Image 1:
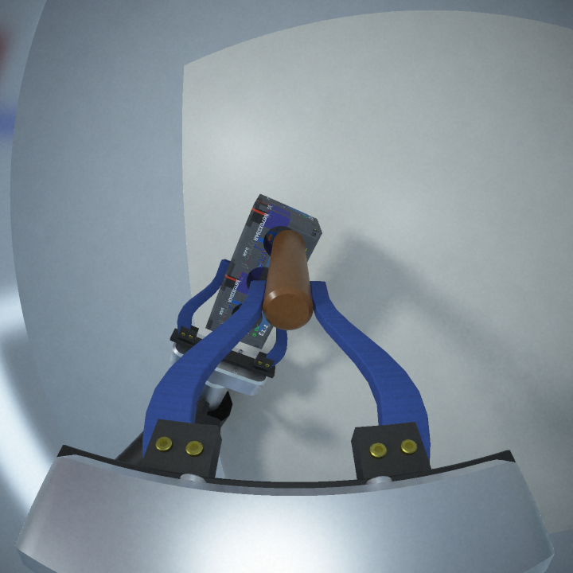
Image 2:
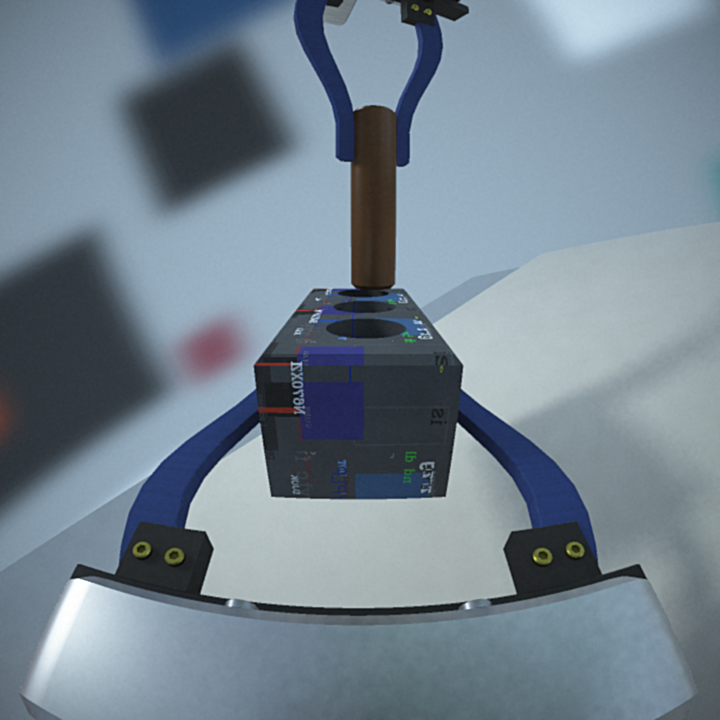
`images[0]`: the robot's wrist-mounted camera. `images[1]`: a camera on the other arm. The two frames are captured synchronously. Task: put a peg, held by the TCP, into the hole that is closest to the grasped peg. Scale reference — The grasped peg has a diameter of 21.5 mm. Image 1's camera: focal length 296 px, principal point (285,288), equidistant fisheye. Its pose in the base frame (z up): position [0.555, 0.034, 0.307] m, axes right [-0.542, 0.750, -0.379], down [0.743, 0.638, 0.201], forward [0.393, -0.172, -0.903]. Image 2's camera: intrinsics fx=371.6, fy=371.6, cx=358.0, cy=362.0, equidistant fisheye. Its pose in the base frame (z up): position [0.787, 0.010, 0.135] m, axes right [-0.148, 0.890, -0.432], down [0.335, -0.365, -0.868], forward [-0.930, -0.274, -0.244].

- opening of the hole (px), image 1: (281,243)
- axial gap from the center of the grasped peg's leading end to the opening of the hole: 2.4 mm
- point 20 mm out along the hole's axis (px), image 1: (280,253)
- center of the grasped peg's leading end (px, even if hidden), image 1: (288,244)
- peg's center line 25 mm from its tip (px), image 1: (288,257)

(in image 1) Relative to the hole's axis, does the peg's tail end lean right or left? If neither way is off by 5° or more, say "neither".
neither
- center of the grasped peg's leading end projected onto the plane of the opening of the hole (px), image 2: (373,292)
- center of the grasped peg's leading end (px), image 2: (373,287)
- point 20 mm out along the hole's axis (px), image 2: (363,251)
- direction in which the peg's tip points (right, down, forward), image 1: [0.01, -0.46, 0.89]
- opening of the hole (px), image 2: (363,293)
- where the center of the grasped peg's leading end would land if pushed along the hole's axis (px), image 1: (288,243)
